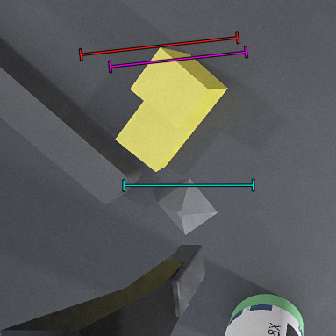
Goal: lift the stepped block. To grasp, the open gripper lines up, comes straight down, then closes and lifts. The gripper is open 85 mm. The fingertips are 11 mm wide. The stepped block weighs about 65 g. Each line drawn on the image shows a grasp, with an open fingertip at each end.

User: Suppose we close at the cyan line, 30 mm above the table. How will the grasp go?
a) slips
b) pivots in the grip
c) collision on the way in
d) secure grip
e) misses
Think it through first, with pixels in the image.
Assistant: Open fingertips: [123, 185] and [253, 185]
Way in: clear.
Between the pads: nothing. They close 34 mm to the side of it.
Answer: e
